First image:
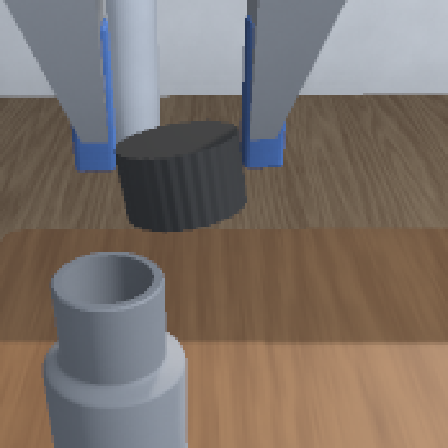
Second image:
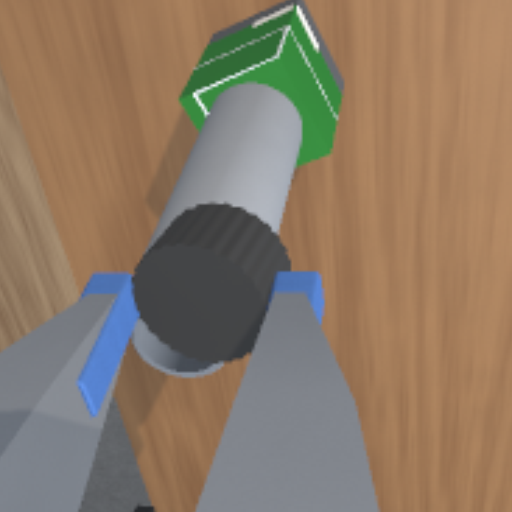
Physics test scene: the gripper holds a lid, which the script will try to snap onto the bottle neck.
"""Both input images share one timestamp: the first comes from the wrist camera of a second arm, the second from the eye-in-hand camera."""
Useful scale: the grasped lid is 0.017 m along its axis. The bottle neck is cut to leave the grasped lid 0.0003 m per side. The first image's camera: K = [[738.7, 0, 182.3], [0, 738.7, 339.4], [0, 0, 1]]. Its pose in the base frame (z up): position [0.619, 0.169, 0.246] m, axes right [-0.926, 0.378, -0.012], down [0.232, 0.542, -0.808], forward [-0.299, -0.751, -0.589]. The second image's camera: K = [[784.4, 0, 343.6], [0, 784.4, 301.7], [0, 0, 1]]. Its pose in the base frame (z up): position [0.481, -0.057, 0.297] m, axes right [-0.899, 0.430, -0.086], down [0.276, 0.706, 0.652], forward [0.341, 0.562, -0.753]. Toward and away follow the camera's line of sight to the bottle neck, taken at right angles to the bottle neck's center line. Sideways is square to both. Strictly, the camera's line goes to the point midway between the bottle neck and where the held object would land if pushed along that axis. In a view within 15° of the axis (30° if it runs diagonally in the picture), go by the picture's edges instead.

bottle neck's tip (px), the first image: [107, 278]
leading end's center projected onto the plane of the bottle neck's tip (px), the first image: [187, 218]
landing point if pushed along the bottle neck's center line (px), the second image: [230, 254]
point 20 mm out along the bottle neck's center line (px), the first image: [100, 190]
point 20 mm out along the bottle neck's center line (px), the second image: [157, 406]
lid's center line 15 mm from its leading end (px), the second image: [201, 301]
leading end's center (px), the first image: [187, 208]
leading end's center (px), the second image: [228, 262]

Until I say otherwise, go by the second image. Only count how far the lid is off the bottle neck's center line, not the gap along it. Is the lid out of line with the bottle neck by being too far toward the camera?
Yes

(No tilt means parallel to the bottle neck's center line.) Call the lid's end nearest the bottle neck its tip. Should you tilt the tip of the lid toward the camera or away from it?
toward

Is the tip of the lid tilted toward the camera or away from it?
away
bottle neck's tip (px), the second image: [179, 344]
